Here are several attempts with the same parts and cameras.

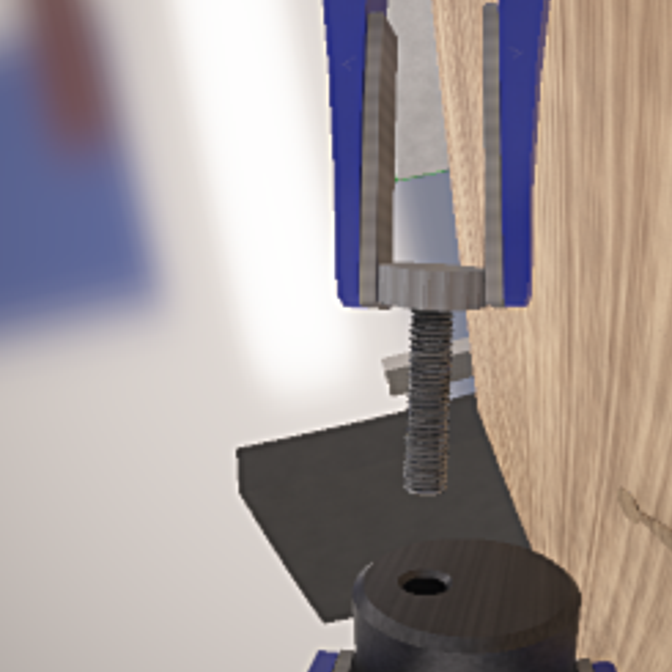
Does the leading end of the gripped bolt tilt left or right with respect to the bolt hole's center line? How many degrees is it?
left, 1°
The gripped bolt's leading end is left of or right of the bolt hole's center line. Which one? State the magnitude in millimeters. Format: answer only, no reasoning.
left, 0.1 mm
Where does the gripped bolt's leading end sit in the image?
(425,488)

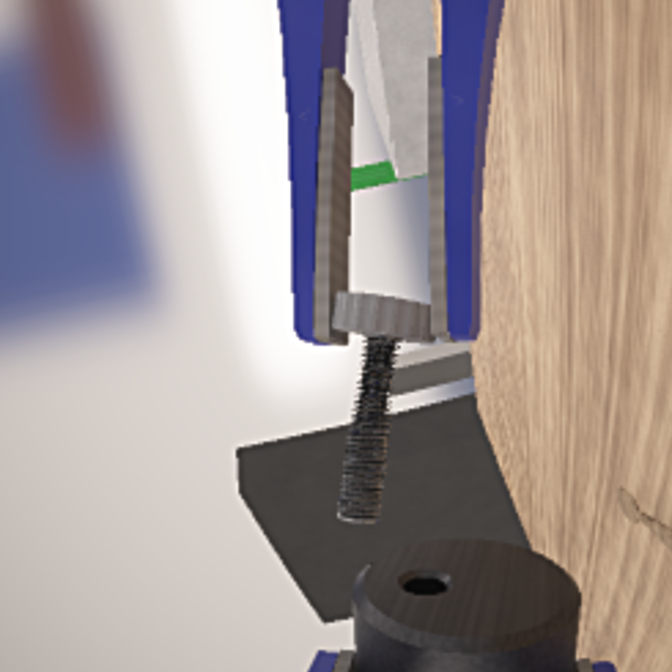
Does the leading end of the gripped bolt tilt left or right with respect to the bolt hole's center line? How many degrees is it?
left, 7°
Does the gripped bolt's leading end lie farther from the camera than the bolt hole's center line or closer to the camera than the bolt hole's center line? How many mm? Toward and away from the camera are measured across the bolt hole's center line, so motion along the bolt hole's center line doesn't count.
closer, 1.2 mm
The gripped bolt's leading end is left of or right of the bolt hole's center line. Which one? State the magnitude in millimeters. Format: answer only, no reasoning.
left, 9.3 mm
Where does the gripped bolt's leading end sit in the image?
(357,519)
